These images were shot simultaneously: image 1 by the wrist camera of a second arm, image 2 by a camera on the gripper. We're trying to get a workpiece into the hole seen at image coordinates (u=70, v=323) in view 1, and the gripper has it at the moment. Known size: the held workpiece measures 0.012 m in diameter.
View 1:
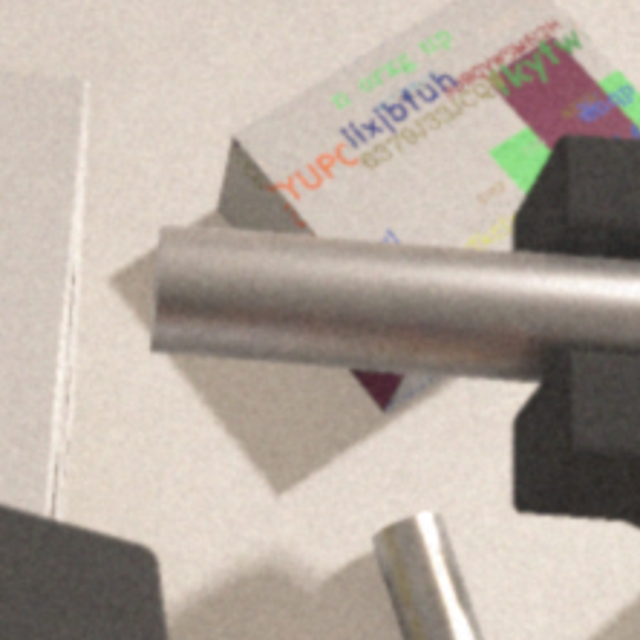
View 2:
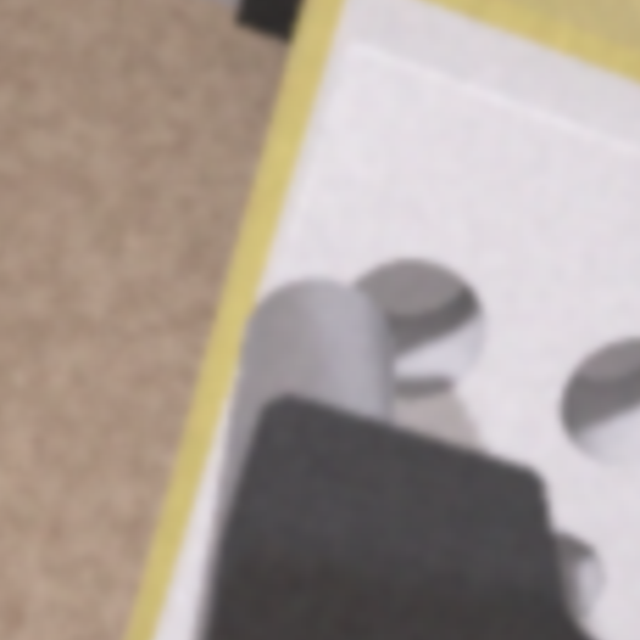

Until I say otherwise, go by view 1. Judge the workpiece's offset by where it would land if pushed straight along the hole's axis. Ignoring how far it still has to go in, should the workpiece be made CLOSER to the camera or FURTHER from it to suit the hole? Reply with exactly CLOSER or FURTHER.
FURTHER
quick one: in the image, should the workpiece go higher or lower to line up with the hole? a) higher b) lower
b
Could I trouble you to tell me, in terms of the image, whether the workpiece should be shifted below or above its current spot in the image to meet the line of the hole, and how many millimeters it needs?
Below, 4 mm
